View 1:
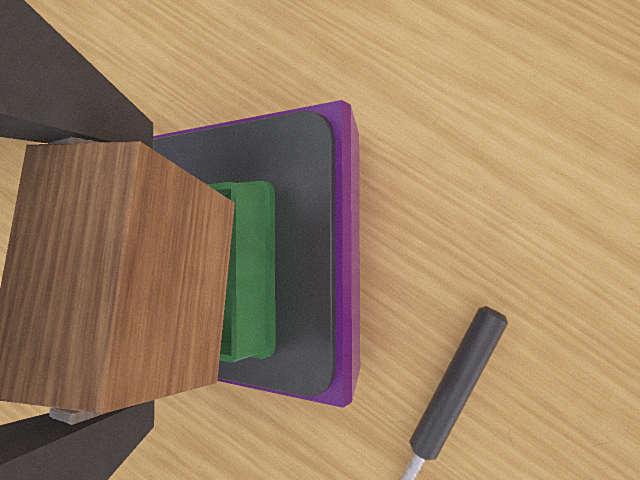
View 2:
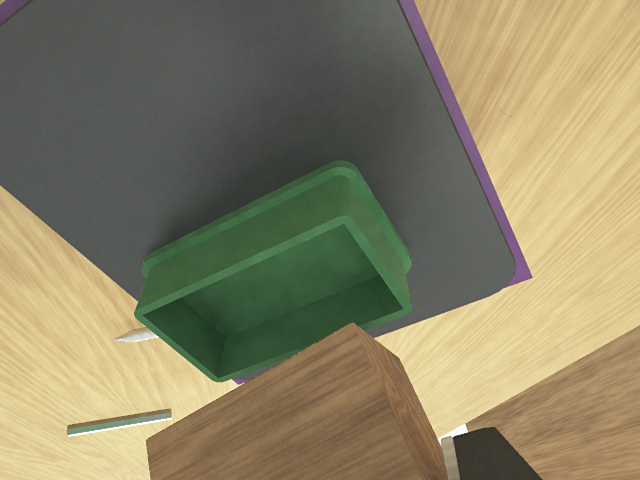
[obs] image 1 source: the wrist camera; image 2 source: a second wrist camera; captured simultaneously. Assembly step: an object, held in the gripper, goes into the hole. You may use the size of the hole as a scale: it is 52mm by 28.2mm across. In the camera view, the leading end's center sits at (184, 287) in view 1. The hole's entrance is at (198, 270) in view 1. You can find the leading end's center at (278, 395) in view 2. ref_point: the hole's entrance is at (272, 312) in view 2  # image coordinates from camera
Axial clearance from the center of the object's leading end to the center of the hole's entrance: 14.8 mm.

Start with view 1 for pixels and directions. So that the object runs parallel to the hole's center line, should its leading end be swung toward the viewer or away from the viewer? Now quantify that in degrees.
toward, 20 degrees

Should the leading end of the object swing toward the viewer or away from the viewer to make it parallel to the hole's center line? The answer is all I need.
toward

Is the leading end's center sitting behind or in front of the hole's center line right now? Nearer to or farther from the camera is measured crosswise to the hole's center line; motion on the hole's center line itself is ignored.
in front

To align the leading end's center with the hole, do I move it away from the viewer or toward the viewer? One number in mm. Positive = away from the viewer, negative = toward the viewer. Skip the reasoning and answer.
9.2

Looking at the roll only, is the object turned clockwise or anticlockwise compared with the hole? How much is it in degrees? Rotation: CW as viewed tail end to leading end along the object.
0 degrees

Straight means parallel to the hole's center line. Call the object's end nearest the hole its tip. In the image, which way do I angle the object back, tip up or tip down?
Tip up

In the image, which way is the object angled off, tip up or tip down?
Tip down
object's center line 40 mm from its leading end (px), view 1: (85, 271)
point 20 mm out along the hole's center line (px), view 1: (147, 274)
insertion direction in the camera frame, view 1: [0.53, 0.00, 0.85]
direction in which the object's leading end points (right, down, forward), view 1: [0.22, 0.18, 0.96]
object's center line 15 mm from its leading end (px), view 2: (298, 464)
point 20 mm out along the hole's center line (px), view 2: (265, 388)
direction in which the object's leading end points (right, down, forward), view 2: [-0.32, -0.74, 0.59]
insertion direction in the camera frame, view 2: [0.00, -0.65, 0.76]
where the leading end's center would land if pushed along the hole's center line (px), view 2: (281, 341)
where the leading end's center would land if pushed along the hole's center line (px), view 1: (220, 283)

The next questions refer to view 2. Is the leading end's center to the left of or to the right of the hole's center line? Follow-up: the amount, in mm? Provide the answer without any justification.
right, 2.6 mm

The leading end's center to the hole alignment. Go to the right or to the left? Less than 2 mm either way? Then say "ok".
left
